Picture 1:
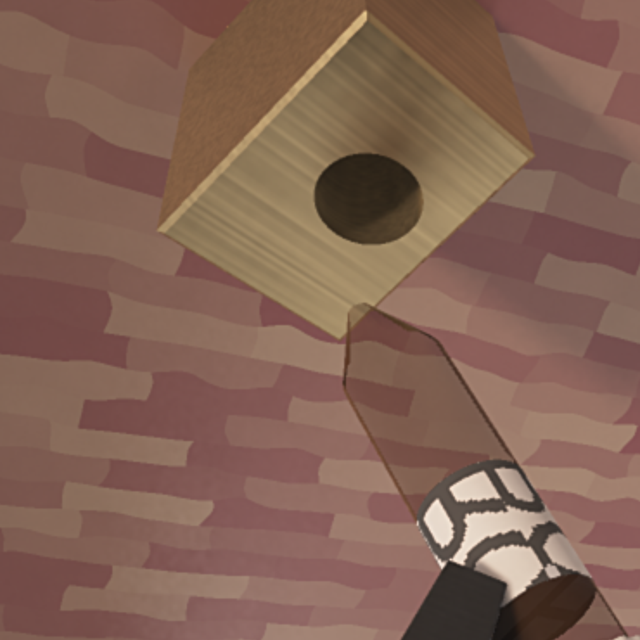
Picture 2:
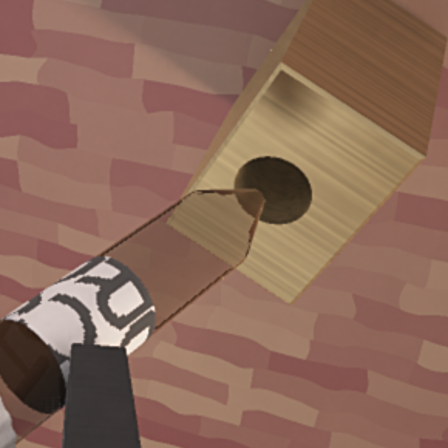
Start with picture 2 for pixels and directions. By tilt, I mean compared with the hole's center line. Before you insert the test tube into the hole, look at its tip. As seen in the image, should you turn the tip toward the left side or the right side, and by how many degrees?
The left side, 19 degrees
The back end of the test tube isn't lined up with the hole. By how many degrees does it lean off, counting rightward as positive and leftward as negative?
-19°
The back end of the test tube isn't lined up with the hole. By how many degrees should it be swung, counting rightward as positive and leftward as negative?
+19°
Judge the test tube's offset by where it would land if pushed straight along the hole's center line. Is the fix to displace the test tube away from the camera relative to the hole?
Yes
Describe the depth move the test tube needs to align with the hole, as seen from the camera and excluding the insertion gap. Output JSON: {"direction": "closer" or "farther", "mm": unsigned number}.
{"direction": "farther", "mm": 8}
